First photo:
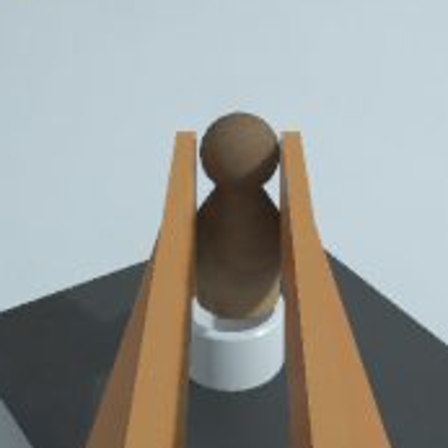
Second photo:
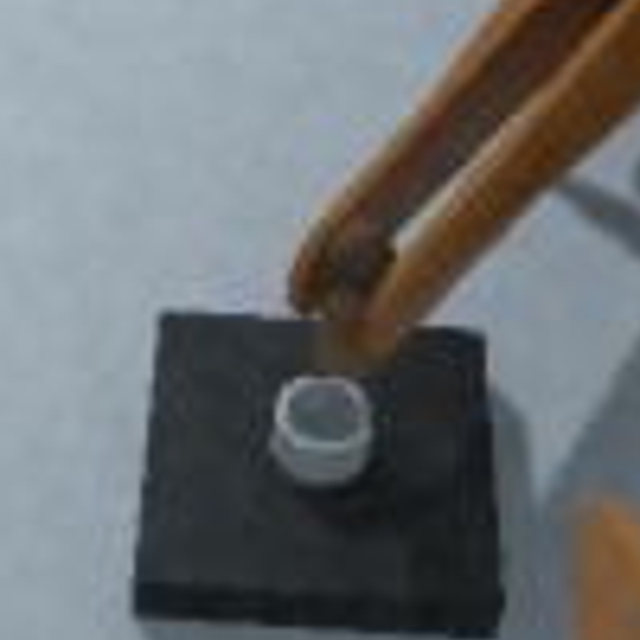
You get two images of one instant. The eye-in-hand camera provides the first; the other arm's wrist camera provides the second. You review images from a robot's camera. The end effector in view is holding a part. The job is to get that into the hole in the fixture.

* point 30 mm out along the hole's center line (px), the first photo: (230, 138)
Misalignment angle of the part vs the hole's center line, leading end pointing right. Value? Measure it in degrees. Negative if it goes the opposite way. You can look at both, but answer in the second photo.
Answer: 1
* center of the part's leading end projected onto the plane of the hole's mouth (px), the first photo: (237, 335)
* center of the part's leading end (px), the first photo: (237, 295)
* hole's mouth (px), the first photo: (231, 304)
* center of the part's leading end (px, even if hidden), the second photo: (348, 354)
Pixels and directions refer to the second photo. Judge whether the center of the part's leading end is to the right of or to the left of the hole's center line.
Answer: right
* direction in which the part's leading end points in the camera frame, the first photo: [-0.02, 0.93, 0.37]
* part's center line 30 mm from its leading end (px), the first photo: (240, 117)
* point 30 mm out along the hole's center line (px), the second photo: (340, 293)
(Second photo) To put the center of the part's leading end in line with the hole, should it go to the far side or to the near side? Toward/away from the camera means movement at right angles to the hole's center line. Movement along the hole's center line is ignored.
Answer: near side
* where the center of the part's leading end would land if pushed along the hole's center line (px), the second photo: (344, 382)
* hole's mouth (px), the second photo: (324, 411)
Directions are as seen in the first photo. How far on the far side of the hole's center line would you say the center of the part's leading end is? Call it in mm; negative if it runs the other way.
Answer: -8
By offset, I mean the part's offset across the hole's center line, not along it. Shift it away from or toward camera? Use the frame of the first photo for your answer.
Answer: Away
